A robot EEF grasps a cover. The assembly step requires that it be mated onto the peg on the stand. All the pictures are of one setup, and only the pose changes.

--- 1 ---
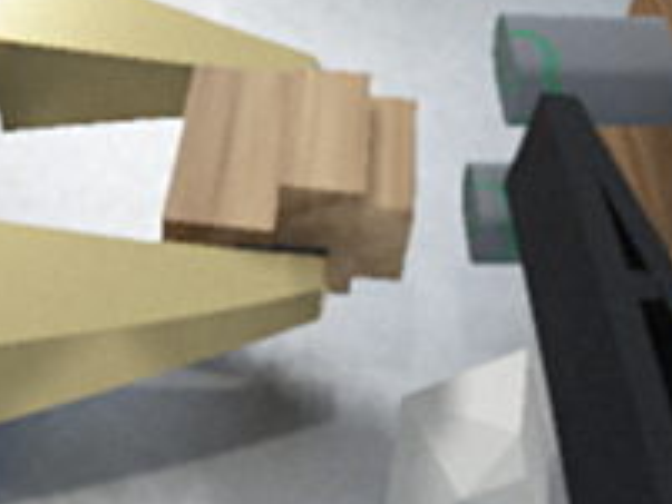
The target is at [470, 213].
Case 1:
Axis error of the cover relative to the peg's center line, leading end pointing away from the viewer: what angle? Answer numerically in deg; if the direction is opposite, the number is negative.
-3.8
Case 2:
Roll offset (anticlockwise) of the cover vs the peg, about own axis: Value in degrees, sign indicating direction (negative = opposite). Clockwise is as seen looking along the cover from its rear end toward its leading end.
0.0
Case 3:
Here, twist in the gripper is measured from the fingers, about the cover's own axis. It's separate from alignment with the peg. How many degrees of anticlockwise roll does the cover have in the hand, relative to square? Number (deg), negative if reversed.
0.0
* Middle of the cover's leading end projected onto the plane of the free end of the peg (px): [476, 190]
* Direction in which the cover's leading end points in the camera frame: [0.99, 0.09, -0.13]
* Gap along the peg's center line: 12.8 mm

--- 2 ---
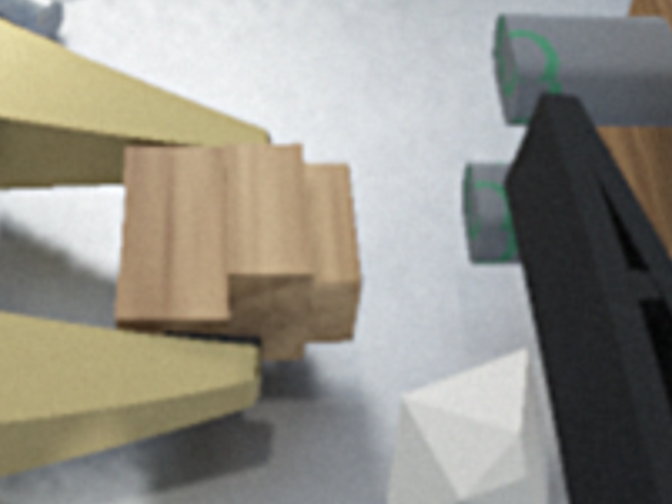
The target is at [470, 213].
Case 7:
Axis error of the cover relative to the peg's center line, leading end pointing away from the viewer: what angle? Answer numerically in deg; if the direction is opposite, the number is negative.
1.3
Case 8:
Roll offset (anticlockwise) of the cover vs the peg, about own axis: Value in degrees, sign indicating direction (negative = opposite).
-2.3
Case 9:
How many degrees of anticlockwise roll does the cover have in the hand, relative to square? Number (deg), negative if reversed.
0.0
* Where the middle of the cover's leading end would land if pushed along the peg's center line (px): [469, 252]
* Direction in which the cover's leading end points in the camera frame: [1.00, -0.01, -0.03]
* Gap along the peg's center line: 23.0 mm

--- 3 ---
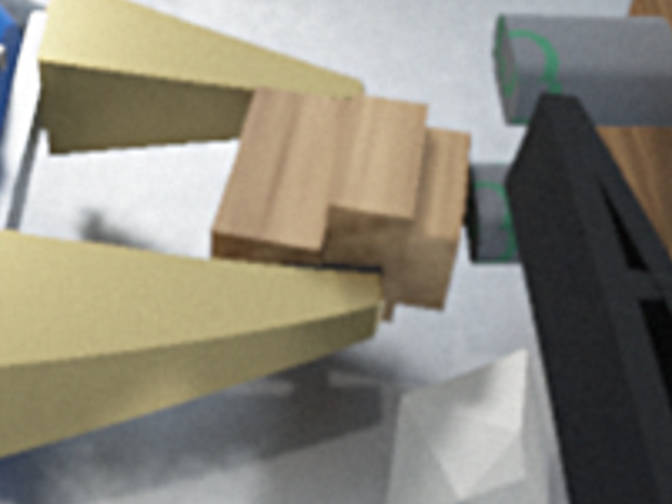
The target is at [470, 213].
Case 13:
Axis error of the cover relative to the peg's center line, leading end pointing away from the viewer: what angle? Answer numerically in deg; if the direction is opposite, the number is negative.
-7.8
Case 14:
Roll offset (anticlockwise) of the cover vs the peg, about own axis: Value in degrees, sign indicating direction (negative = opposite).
2.7
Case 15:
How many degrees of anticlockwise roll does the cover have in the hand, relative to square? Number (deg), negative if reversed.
0.0
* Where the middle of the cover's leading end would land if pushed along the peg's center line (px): [474, 221]
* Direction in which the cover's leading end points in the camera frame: [0.97, 0.15, -0.21]
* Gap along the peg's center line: 3.1 mm

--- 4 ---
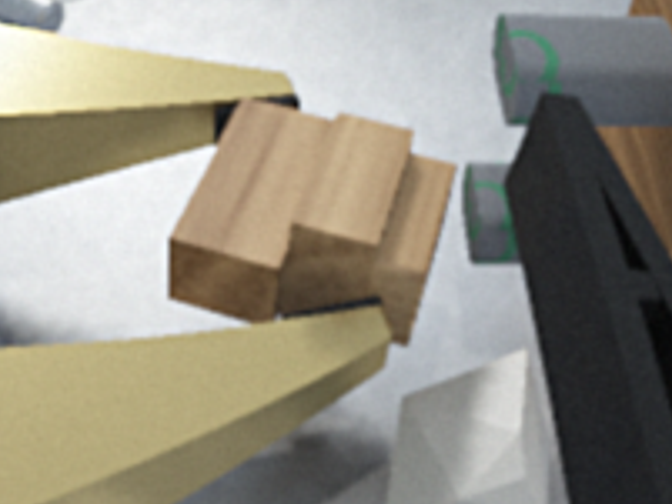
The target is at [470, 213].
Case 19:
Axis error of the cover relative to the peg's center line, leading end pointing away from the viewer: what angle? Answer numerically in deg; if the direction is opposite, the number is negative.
-10.8
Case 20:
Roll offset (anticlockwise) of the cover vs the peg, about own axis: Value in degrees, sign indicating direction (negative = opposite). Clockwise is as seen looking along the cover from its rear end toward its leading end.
4.3
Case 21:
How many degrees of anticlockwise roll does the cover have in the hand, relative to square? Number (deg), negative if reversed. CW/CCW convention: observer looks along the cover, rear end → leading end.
4.1
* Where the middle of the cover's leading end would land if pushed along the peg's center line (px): [484, 255]
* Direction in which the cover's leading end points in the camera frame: [0.93, 0.23, -0.27]
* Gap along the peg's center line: 9.3 mm

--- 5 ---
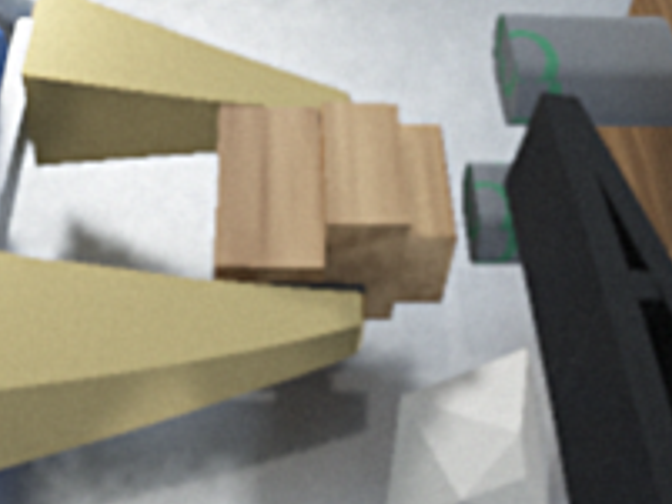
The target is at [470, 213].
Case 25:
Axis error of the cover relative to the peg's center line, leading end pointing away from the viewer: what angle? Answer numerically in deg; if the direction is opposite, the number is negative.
0.0
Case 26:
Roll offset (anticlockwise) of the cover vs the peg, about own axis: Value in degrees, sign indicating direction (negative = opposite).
0.0
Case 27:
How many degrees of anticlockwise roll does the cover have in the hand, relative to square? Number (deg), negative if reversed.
0.0
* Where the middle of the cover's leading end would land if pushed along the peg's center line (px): [470, 213]
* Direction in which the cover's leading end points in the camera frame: [1.00, 0.02, -0.06]
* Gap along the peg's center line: 5.6 mm

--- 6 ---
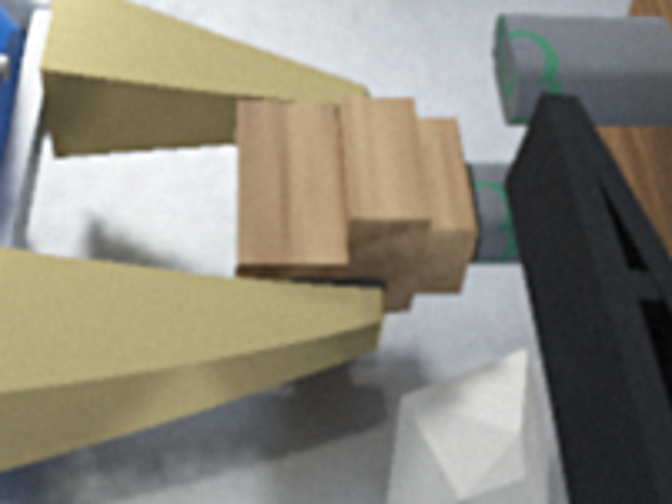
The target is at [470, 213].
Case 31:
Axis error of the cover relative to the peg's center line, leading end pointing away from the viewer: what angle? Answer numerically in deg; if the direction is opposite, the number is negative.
0.7
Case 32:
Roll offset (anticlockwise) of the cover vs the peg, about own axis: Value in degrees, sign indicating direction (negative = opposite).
-1.3
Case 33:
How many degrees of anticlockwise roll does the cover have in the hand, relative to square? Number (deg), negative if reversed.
0.2
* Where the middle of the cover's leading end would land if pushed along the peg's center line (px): [468, 205]
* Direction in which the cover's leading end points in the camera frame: [1.00, 0.01, -0.04]
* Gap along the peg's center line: 1.9 mm

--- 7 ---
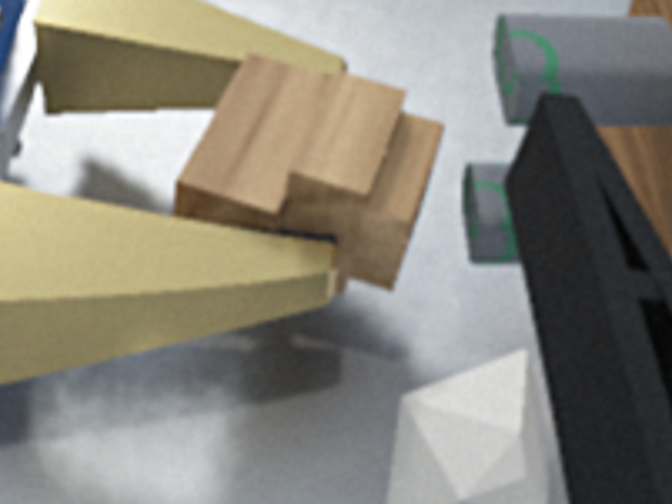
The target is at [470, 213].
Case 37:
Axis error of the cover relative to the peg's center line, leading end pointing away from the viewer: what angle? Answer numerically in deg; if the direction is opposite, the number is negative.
-10.1
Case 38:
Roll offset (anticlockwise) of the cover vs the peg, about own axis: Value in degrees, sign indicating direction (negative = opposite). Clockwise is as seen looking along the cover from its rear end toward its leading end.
2.1
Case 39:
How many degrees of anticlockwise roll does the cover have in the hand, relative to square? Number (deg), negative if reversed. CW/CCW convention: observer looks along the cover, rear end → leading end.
-0.3
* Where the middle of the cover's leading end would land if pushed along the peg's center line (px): [468, 207]
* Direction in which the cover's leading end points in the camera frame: [0.93, 0.27, -0.26]
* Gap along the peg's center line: 9.6 mm

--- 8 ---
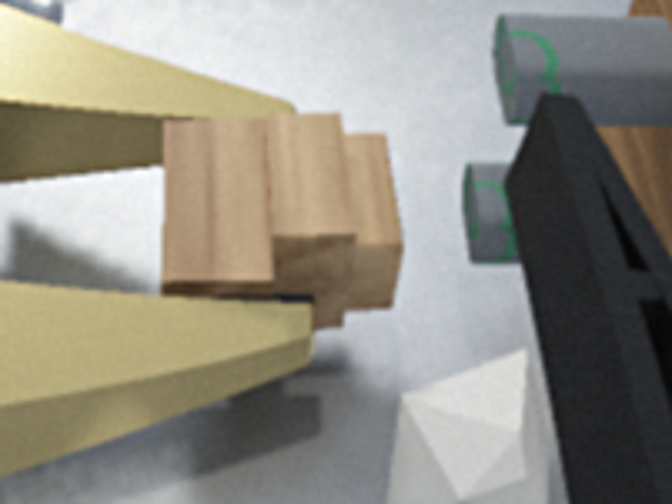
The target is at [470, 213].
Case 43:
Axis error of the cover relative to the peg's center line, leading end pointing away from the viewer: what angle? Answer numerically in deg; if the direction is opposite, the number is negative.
1.9
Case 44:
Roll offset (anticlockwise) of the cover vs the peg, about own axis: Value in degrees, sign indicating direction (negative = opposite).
0.0
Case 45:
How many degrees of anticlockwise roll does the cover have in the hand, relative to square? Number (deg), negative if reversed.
0.0
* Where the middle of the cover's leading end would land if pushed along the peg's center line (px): [468, 220]
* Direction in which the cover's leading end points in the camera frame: [1.00, -0.01, -0.02]
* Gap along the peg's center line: 15.6 mm
